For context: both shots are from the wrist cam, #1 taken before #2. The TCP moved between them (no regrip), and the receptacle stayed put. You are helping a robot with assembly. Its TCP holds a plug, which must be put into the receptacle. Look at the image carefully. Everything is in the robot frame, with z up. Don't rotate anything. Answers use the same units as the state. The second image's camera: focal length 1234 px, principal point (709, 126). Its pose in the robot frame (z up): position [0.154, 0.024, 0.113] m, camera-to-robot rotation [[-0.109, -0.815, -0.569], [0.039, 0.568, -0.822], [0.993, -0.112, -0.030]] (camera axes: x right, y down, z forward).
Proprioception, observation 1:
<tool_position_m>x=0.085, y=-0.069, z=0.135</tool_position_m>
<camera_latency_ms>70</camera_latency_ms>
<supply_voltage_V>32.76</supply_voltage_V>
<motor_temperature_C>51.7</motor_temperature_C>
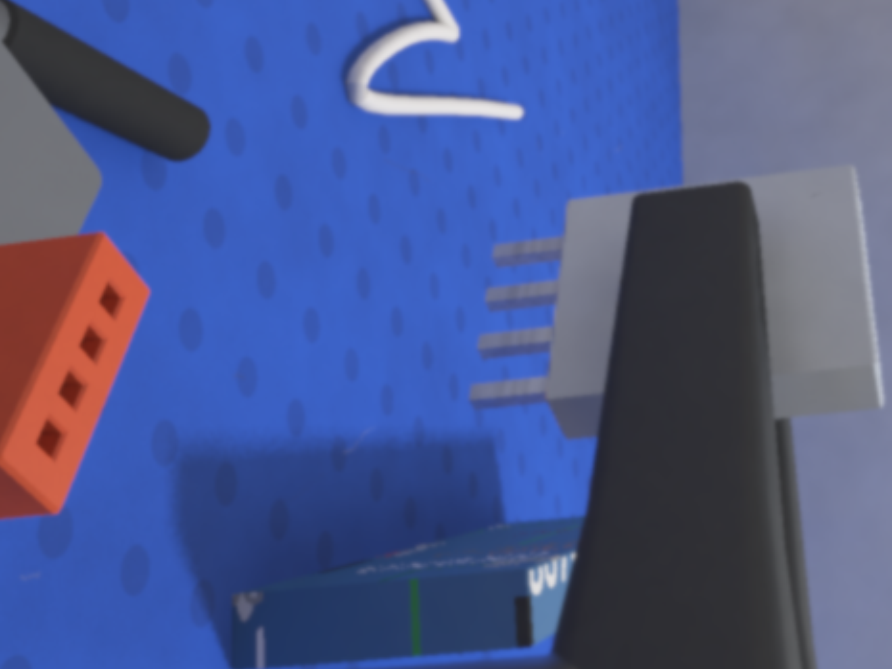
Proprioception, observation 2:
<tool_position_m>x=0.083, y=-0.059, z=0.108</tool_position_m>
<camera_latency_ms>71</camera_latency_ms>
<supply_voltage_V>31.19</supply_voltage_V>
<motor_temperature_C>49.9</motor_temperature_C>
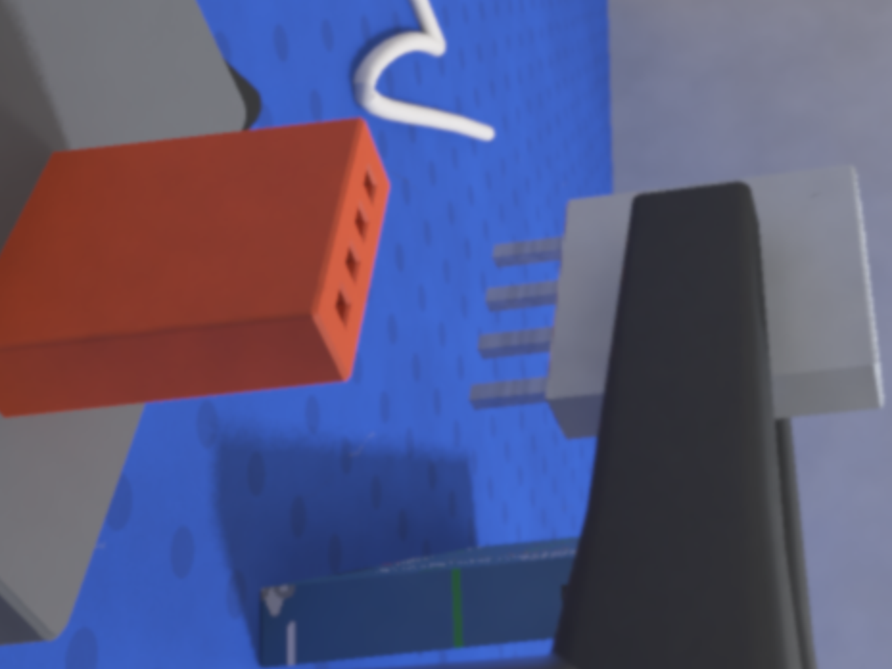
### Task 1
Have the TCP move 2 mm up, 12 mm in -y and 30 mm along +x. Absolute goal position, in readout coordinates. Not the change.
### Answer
x=0.113, y=-0.071, z=0.110
